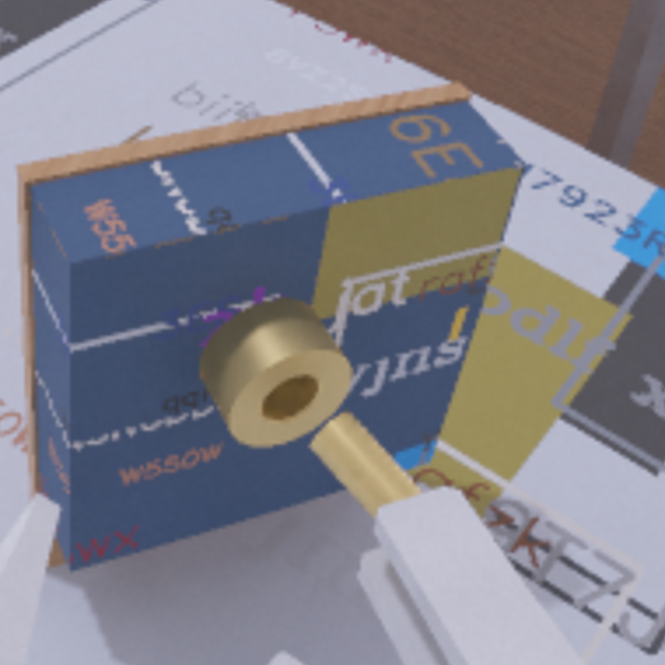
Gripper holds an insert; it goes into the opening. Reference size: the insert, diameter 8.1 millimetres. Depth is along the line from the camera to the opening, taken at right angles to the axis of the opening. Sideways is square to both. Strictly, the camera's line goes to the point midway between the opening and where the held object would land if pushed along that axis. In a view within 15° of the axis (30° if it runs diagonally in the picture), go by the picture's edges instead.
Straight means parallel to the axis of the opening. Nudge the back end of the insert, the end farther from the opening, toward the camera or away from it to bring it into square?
Toward the camera
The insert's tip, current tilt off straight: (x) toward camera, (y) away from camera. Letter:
x
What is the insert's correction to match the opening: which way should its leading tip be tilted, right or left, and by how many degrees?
Right, 10 degrees
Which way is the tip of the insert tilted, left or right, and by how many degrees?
Left, 10 degrees
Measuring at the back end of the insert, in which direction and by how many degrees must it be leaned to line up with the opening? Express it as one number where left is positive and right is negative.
+10°
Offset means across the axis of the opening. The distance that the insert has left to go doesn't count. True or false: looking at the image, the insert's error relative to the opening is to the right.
True
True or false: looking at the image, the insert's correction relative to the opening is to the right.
False
